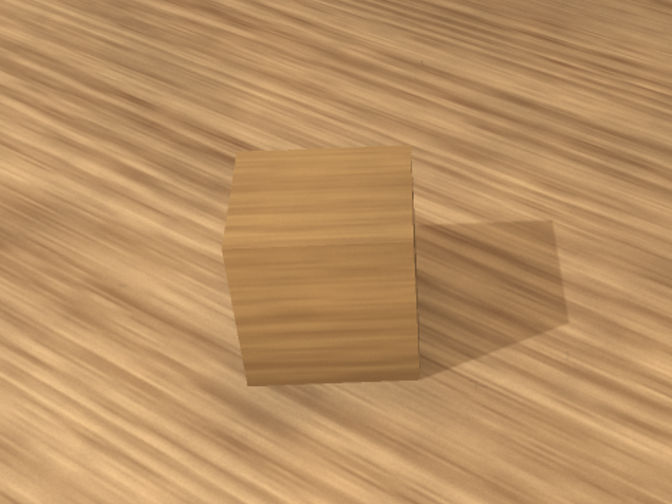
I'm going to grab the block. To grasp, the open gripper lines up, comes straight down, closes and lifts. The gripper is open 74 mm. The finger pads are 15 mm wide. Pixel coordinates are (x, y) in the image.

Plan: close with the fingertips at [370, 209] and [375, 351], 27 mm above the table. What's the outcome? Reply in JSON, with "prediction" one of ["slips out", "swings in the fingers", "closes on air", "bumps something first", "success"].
{"prediction": "success"}
